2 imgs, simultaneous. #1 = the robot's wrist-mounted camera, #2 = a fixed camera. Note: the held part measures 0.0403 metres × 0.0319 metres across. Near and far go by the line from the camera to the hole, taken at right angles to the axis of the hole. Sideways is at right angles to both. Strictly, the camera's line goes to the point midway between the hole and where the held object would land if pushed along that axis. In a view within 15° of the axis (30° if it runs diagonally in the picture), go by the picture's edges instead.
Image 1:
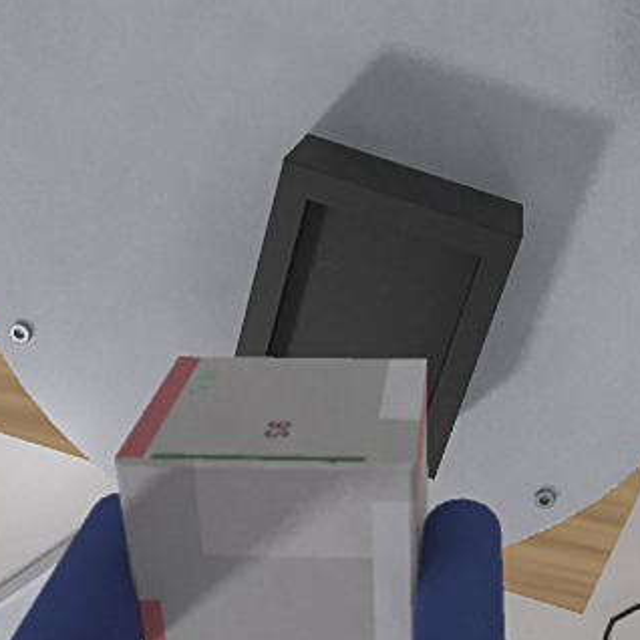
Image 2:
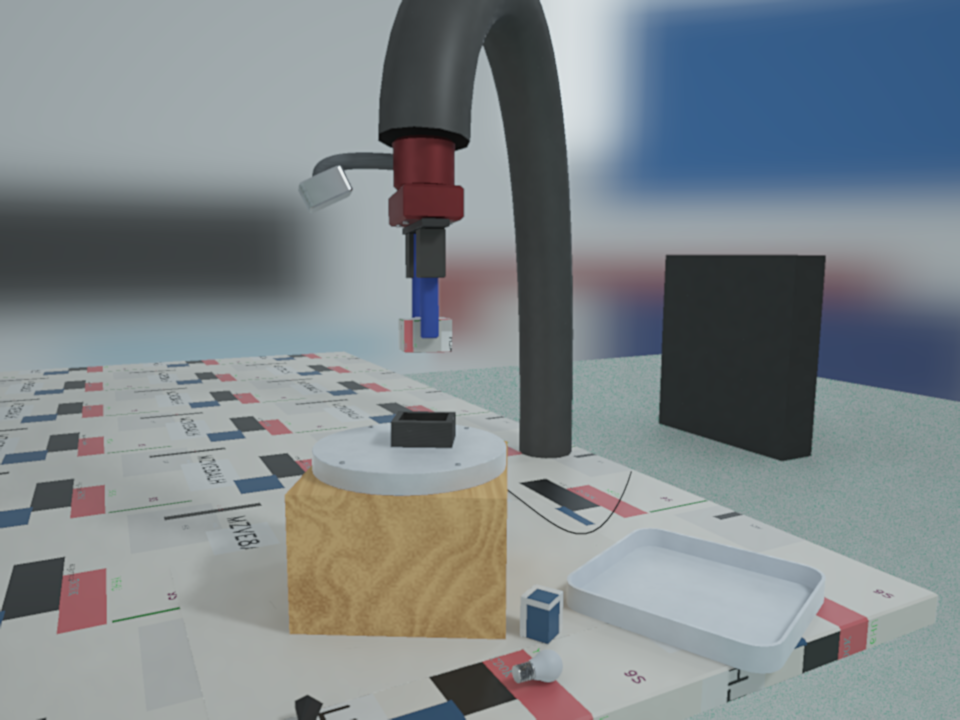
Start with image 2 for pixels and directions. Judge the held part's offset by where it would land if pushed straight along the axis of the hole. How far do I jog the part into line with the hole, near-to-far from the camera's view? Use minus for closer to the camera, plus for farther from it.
-1 mm
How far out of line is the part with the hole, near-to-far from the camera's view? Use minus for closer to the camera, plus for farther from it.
+1 mm
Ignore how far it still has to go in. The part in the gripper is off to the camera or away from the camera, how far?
Away from the camera, 1 mm.
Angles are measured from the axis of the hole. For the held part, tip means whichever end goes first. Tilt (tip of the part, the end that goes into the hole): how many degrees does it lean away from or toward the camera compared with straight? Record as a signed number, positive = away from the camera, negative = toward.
-3°
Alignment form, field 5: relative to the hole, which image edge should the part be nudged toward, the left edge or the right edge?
Left edge
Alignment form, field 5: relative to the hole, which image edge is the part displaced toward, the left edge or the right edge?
Right edge
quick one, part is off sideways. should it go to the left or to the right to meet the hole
to the left
